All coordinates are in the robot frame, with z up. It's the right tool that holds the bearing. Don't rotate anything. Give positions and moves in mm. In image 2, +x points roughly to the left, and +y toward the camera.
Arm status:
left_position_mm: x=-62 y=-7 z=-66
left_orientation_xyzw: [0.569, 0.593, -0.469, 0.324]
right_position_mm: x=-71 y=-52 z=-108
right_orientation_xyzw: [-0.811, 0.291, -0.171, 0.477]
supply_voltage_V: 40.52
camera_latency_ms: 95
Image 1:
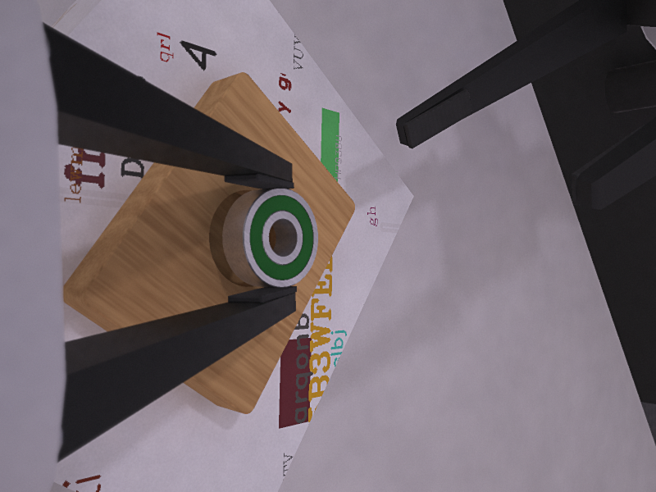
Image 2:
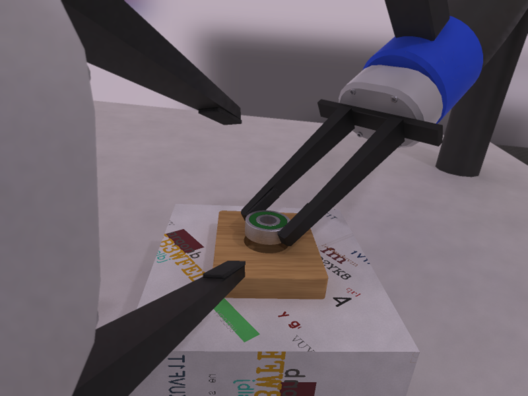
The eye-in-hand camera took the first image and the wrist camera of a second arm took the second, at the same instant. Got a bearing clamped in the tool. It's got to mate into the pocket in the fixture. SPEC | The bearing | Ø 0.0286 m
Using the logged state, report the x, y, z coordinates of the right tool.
x=-71 y=-52 z=-108
